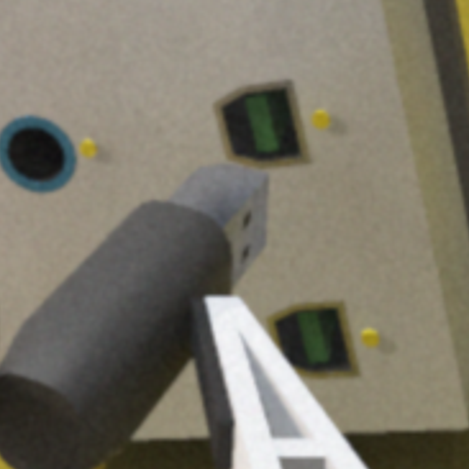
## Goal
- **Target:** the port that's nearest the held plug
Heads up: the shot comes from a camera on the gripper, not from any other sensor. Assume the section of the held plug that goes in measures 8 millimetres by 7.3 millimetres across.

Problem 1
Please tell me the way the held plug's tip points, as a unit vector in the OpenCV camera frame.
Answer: [0.50, -0.36, 0.79]

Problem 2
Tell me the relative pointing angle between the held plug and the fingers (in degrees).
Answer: 31°

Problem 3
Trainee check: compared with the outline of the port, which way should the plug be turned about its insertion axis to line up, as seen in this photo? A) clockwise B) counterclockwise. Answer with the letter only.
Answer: B

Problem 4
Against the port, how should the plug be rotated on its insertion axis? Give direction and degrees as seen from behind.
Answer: Anticlockwise 16°

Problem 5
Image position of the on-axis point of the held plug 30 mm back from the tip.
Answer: [86, 370]

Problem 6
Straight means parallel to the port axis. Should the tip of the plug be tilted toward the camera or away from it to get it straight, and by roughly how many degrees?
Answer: Away from the camera, 6°

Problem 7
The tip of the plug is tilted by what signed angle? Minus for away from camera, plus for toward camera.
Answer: +6°

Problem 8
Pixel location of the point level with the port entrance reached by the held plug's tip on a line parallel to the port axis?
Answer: [261, 133]

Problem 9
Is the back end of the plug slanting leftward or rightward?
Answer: It slants leftward.

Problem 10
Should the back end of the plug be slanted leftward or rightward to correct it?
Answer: It should be slanted rightward.

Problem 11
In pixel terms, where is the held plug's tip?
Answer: [233, 200]

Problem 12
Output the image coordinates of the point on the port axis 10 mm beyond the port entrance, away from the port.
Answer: [242, 166]

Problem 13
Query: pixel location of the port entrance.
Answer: [260, 126]

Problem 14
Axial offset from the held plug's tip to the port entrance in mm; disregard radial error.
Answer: 16.0 mm

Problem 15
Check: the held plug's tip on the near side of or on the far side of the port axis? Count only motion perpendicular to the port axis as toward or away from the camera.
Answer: far side

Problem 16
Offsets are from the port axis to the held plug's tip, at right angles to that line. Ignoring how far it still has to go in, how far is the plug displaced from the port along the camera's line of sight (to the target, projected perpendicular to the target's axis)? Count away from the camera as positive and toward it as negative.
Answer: +0.6 mm
